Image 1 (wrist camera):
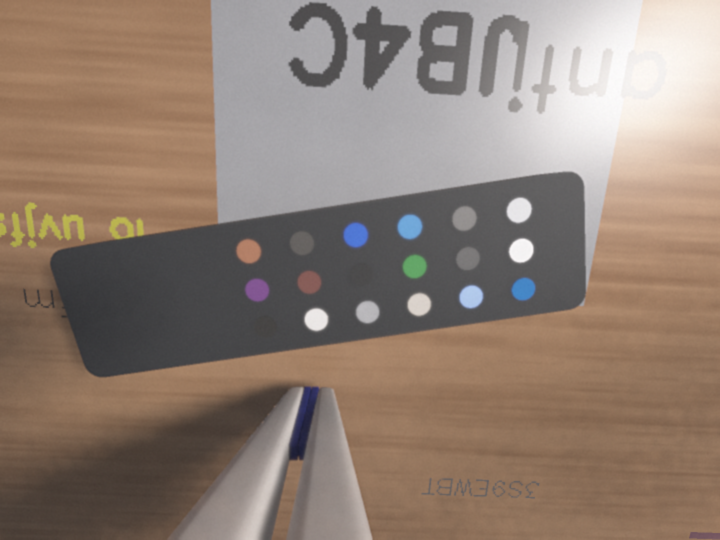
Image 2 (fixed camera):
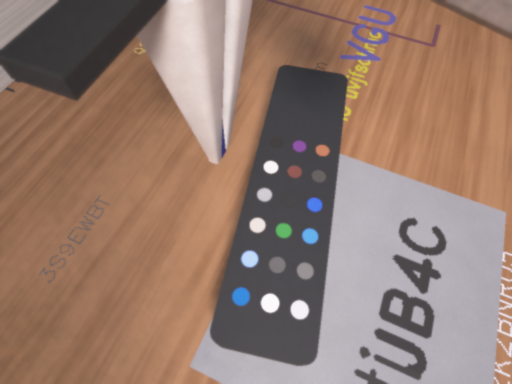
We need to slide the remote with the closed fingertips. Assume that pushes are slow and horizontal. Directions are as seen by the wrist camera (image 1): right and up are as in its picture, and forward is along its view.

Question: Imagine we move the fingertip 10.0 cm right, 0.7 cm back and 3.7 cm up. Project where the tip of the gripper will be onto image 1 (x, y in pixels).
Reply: (613, 286)

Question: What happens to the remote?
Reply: It slides along with almost no turn.

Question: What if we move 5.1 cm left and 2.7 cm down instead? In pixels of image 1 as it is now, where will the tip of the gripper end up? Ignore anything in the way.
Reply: (165, 469)
